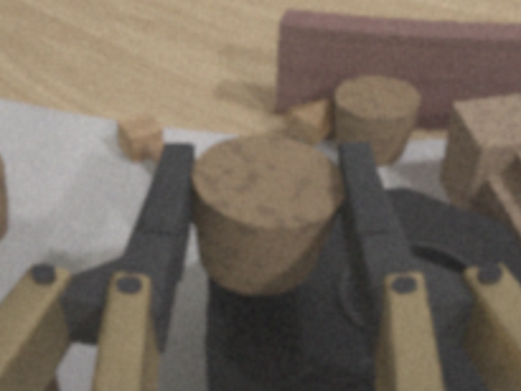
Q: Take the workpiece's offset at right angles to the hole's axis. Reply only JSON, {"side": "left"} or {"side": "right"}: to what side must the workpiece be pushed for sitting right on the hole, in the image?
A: {"side": "right"}

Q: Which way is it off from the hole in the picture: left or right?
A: Left

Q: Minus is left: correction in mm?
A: 39.3 mm

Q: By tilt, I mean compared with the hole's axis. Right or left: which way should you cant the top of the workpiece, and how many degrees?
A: Left, 5 degrees

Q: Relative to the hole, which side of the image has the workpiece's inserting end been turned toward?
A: Left
